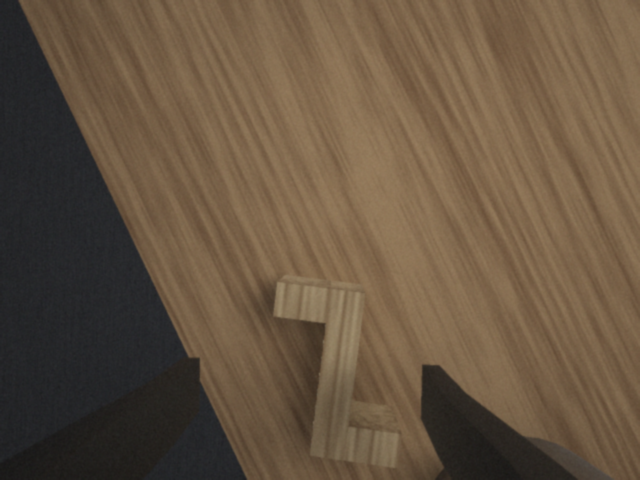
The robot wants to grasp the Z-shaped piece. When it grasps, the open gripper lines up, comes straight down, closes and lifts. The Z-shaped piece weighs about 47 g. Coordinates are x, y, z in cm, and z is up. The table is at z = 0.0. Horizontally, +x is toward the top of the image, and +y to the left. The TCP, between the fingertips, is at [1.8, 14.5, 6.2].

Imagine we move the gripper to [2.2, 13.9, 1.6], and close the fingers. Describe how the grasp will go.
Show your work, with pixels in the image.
Open fingertips: [240, 342] and [413, 347]
Their height above the table: 1.6 cm
Way in: clear.
The fingers overlap it by 1.5 cm from their tips.
Width at the pads: 1.8 cm
Once gripped, the pads press on it head-on.
Weight: about 47 g
Center of mass: [337, 364], 1.0 cm horizontally from the middle of where it's gripped
The pads can hold that.
Answer: It's held firmly, and lifts cleanly.
